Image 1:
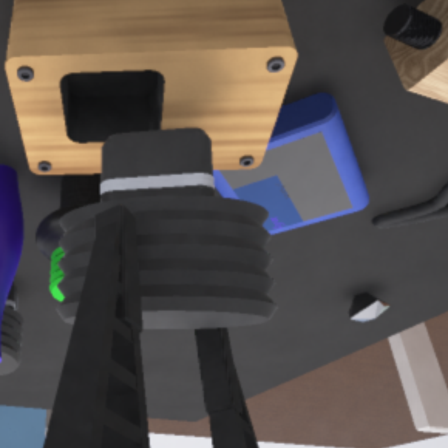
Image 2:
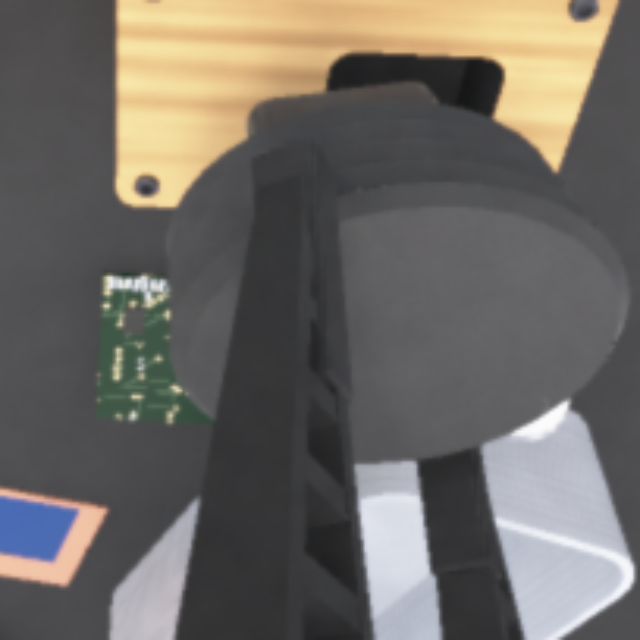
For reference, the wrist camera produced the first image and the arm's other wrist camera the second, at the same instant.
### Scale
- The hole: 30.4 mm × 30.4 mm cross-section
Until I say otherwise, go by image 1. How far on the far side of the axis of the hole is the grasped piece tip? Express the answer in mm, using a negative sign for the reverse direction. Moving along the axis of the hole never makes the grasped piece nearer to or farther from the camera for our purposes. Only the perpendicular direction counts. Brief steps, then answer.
Image 1: tip at (159, 151), hole at (112, 109)
Image 2: tip at (341, 167), hole at (405, 125)
Let g be the gap along the axis, d the offset away from image 1's camera, and s the offset to the right in image 1
s ≈ 13.1 mm
In image 1 it looks 12.4 mm out along the axis: 0.72 g + 0.7 d - 0.04 s = 12.4
In image 2 it looks 4.2 mm out along the axis: 0.64 g - 0.73 d - 0.24 s = 4.2
Solving: g = 15.0 mm, d = 3.1 mm
Answer: 3.1
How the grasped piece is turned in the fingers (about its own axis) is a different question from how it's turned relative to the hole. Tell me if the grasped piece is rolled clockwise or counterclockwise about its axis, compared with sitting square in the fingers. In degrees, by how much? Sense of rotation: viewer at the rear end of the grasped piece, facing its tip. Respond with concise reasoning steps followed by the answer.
Across its tip, its midline runs from (113, 155) to (205, 147)
Square in the fingers, that would run from (120, 162) to (201, 139)
So it's rolled about 24° clockwise
Answer: Clockwise, 24°
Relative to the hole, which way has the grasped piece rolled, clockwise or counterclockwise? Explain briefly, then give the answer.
Across its tip, its midline runs from (113, 155) to (205, 147)
Matched to the hole, that would run from (113, 151) to (205, 151)
So it's rolled about 9° counterclockwise
Answer: Counterclockwise
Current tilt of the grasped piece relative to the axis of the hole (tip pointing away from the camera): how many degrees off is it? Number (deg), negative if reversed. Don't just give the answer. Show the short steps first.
Tip at (159, 151)
30 mm back along its center line: (161, 250)
If it were straight, that would be at (165, 240)
The difference has a component of 13.9 px farther from the camera
At about 1.85 px/mm, that's 13.9 / 1.85 = 7.5 mm
Its rear end leans asin(7.5 / 30) = 14° that way, so its tip points closer to the camera
Answer: -14
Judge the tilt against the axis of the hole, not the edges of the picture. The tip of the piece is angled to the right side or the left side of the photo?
It is angled to the right side.
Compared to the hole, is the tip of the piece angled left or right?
Right.
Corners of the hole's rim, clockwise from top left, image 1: (57, 73), (166, 69), (160, 141), (67, 143)
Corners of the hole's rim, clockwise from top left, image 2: (331, 50), (511, 58), (471, 193), (309, 187)
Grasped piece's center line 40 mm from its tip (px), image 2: (390, 302)
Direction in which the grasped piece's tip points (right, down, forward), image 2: [-0.06, -0.44, 0.89]
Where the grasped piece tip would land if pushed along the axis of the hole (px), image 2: (332, 111)
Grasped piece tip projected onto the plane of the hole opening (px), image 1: (156, 114)
